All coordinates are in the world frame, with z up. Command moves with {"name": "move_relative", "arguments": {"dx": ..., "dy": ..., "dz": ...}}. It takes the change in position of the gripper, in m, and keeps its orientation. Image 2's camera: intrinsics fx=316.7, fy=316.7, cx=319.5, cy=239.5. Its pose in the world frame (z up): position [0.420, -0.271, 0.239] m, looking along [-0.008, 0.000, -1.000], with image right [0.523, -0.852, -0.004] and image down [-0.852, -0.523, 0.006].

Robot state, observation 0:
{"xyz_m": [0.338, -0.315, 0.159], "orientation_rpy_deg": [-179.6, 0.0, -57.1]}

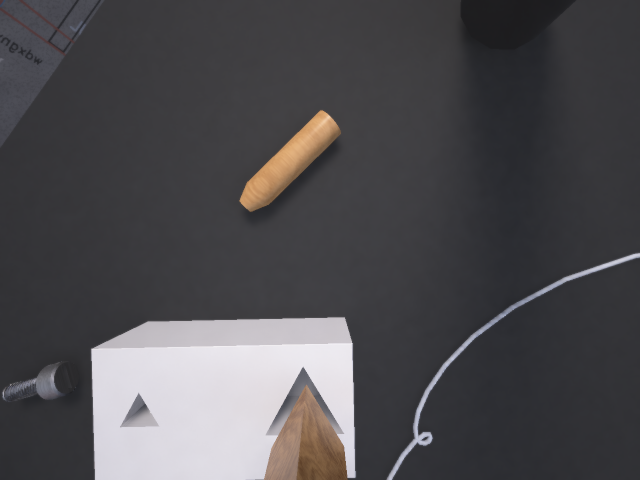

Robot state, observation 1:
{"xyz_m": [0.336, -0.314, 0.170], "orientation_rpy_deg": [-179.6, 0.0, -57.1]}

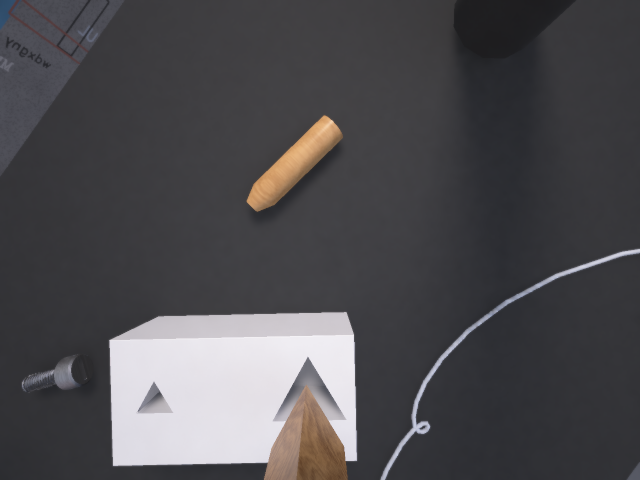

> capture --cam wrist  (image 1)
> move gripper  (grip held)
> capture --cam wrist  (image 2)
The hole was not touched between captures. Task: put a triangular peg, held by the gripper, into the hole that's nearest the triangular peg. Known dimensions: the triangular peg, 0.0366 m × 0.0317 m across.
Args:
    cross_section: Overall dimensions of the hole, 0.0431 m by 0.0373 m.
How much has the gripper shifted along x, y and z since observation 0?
[-0.002, 0.001, 0.011]
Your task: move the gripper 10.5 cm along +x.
{"name": "move_relative", "arguments": {"dx": 0.105, "dy": 0.000, "dz": 0.000}}
